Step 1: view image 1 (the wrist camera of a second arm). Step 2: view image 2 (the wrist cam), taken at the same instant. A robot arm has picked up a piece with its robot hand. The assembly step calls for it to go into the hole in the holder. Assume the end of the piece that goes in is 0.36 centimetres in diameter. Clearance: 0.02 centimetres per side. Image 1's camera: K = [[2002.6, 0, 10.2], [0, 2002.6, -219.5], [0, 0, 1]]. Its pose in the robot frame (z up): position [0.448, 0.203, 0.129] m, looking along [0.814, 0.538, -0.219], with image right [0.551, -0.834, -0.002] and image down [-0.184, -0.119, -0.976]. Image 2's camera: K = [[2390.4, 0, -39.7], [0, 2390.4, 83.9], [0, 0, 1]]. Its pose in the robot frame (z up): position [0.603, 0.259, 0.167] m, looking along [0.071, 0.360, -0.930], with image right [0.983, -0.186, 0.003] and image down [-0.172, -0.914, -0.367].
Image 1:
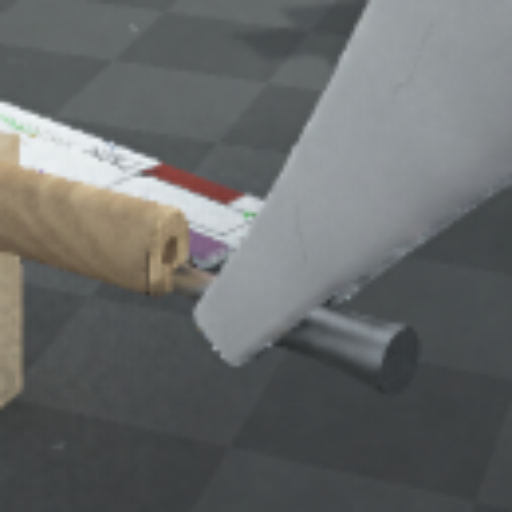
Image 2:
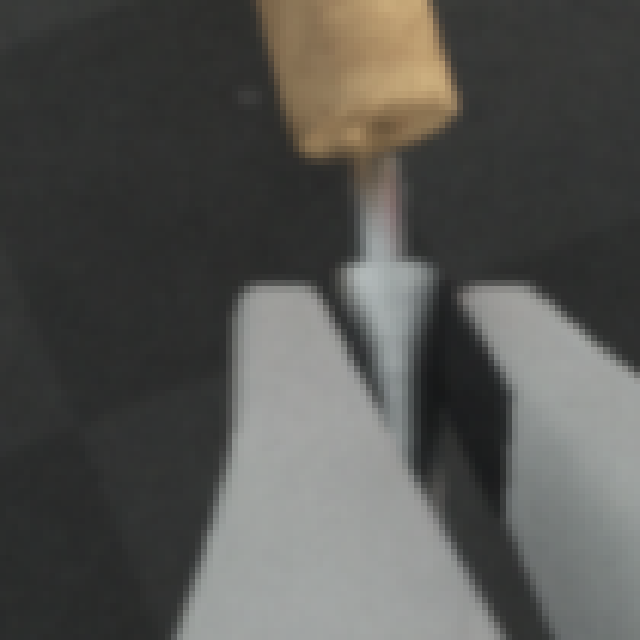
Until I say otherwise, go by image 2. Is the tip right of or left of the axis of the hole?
Left
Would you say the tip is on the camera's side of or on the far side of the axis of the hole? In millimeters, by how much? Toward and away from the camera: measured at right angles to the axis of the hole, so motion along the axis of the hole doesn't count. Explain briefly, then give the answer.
Image 2: tip at [374, 163], hole at [376, 130]
Image 1: tip at [179, 277], hole at [170, 252]
Let g be the gap along the axis, d the offset away from image 2's camera, and s the offset to the right in image 2
s ≈ -0.7 mm
In image 2 it looks 2.1 mm out along the axis: 0.95 g + 0.31 d = 2.1
In image 1 it looks 2.5 mm across the axis (down is positive): 0.73 d - 0.68 s = 2.5
Solving: g = 1.3 mm, d = 2.8 mm
Answer: 2.8 mm to the far side
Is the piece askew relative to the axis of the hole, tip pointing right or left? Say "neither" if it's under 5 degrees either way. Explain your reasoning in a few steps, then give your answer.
Tip at [374, 163]
10 mm back along its center line: [385, 310]
If it were straight, that would be at [413, 308]
The difference has a component of 27.5 px left
At about 15.85 px/mm, that's 27.5 / 15.85 = 1.7 mm
Its rear end leans asin(1.7 / 10) = 10° that way, so its tip points right
Answer: Right
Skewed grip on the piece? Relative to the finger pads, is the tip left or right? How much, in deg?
0 degrees
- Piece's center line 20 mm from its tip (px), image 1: [319, 331]
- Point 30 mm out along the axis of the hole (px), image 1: [410, 320]
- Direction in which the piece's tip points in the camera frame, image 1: [-0.72, -0.12, 0.69]
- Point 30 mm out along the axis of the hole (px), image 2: [500, 590]
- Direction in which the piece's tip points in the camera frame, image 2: [0.00, -0.92, 0.39]
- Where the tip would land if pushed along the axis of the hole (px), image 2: [369, 145]
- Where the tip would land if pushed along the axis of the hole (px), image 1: [169, 275]
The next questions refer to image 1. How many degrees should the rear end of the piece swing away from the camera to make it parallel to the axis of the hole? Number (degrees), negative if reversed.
10
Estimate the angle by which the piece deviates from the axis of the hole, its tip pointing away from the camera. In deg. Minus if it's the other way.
10
